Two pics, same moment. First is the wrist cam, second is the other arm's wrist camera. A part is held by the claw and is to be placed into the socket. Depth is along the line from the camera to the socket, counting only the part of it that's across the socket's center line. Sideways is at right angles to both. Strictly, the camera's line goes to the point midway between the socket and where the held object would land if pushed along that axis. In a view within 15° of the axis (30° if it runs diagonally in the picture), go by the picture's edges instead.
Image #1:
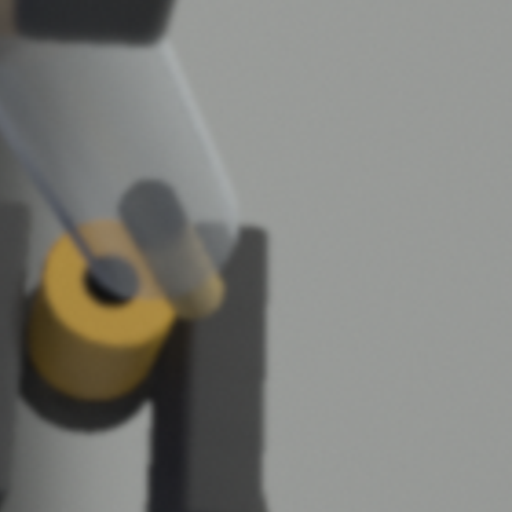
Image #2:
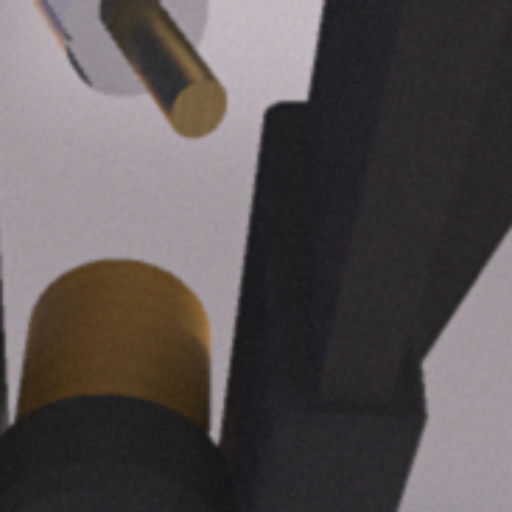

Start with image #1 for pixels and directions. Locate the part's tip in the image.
[194, 293]

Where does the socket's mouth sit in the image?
[110, 281]

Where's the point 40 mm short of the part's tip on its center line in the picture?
[74, 68]

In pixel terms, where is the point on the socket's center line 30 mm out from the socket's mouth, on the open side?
[159, 144]

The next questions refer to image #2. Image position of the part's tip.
[199, 110]

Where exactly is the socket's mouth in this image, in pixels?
[119, 336]

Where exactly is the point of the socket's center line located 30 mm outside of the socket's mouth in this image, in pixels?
[135, 125]

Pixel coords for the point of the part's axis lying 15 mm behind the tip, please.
[136, 20]

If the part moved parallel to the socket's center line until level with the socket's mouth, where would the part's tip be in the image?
[197, 244]

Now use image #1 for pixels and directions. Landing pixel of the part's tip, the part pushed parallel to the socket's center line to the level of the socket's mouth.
[161, 363]

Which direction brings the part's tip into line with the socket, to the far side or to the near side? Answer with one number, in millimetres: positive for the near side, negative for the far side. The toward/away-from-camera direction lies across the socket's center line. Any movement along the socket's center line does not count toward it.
-5.6

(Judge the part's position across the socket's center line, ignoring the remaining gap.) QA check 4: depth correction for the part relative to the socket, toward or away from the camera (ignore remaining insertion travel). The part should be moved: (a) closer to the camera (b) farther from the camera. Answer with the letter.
b
